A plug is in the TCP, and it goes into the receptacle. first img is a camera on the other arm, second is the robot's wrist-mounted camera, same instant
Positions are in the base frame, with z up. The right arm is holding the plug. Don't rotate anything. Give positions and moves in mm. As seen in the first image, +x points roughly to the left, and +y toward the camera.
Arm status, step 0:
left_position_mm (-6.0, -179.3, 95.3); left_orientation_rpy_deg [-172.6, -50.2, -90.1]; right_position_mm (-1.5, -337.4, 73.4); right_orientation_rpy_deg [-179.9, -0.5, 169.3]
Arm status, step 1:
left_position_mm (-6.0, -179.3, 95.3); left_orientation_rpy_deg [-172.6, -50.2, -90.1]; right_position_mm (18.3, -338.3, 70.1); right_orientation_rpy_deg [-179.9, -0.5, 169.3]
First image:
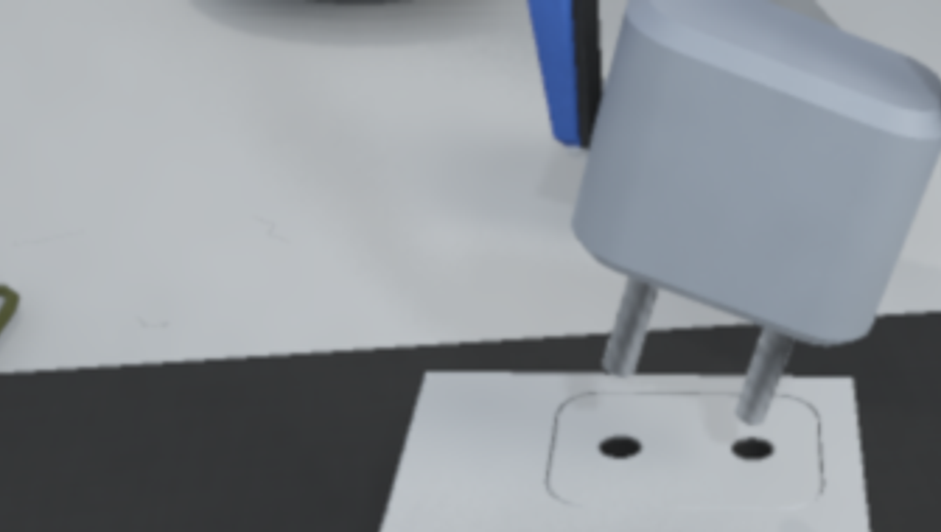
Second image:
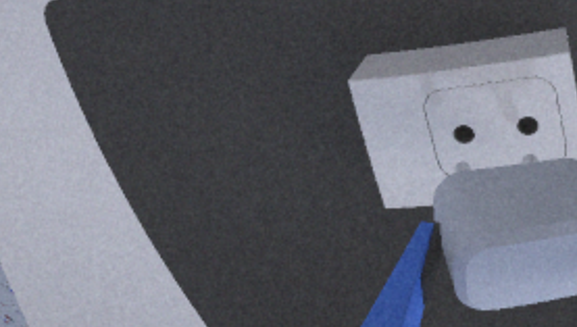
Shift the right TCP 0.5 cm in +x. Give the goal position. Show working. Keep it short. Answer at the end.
Now at (18.3, -338.3, 70.1)
Move by (5.0, 0.0, 0.0)
x: 18.3 + 5.0 = 23.3
y: -338.3 + 0.0 = -338.3
z: 70.1 + 0.0 = 70.1
=> (23.3, -338.3, 70.1)
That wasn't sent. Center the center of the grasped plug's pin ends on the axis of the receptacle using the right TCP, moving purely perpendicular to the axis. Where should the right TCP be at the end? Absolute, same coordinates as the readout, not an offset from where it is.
(18.0, -343.2, 70.1)
